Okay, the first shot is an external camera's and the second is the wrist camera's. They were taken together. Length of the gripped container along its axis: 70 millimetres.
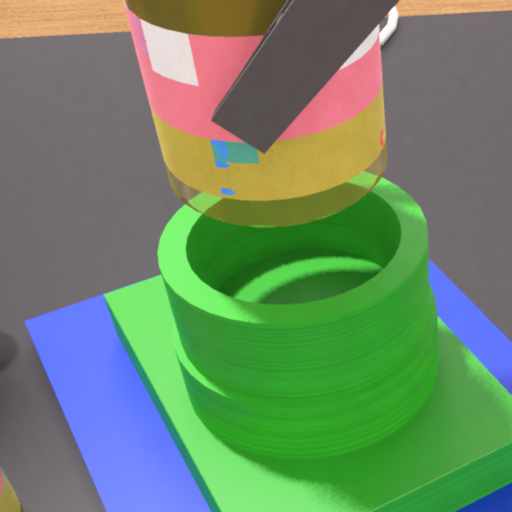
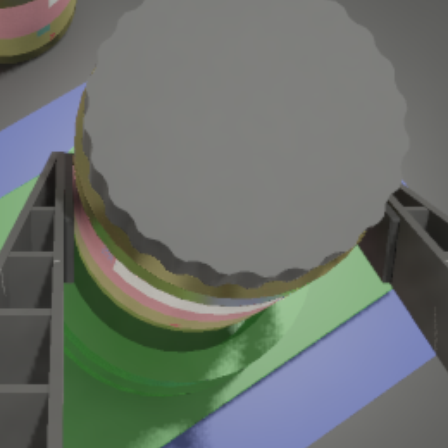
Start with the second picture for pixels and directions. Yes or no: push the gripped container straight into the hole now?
Yes. It's lined up and straight, so push it straight in.
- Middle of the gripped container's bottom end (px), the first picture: (280, 169)
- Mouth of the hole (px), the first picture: (294, 235)
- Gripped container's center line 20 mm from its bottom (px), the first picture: (269, 94)
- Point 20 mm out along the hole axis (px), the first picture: (284, 169)
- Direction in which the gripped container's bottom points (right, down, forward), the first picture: [-0.01, 0.72, 0.69]
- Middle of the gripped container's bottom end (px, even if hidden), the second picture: (186, 214)
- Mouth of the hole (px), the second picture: (175, 236)
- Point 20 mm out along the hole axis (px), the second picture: (186, 219)
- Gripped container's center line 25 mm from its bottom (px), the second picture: (202, 187)
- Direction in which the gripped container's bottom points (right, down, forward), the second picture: [0.00, 0.35, 0.94]
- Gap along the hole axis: 20 mm
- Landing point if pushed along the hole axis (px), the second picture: (175, 232)
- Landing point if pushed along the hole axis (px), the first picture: (290, 235)
